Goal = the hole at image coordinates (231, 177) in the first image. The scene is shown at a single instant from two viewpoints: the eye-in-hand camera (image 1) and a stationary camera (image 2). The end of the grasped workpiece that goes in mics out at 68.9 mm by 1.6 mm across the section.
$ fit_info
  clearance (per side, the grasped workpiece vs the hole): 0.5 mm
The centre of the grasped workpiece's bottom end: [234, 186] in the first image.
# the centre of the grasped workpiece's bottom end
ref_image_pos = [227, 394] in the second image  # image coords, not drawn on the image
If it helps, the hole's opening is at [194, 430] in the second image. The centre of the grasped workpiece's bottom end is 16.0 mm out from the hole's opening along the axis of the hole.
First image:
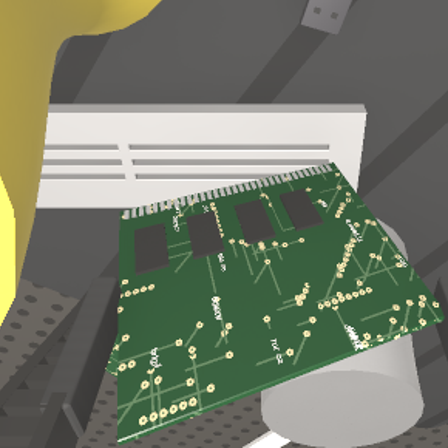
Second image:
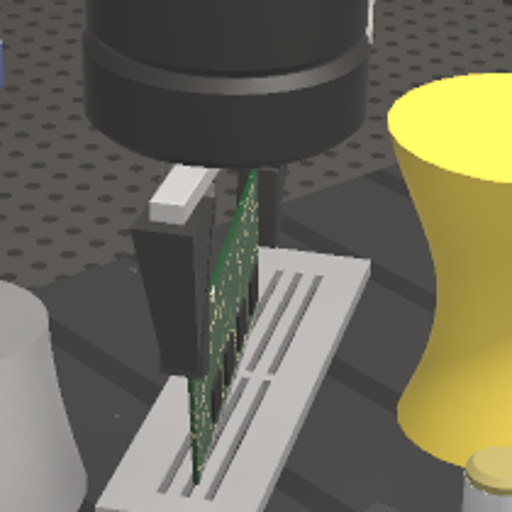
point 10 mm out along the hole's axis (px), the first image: [228, 197]
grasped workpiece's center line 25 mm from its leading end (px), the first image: [256, 246]
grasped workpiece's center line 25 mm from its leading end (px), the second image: [225, 336]
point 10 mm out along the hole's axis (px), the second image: [194, 401]
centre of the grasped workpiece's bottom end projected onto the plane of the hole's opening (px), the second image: [226, 441]
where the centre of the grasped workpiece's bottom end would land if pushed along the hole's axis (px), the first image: [239, 154]
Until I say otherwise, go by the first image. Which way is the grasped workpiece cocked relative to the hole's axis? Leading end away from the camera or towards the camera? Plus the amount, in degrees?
6° away
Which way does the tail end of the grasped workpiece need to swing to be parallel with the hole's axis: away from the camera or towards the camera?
away
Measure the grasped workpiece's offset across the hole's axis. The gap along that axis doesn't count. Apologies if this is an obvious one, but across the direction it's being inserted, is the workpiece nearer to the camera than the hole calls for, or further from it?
nearer
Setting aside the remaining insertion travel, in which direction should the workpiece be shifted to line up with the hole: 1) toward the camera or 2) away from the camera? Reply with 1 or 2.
2
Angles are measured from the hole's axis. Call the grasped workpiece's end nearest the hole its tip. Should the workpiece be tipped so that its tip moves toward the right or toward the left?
Its tip should move toward the right.
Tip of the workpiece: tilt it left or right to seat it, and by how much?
Right by 18°
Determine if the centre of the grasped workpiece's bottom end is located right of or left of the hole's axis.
right
